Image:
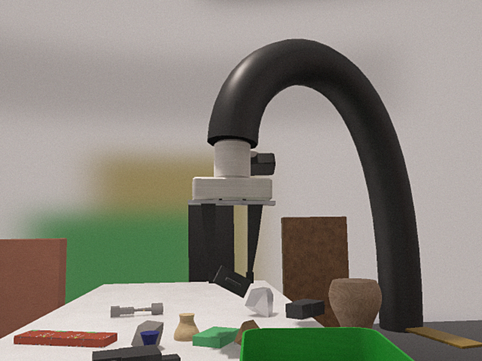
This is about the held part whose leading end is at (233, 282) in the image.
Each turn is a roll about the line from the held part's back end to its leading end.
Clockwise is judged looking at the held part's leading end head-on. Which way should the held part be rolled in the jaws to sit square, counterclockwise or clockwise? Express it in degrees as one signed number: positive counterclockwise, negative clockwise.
27

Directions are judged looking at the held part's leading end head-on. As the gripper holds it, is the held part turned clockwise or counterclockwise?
clockwise

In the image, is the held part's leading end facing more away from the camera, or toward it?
toward
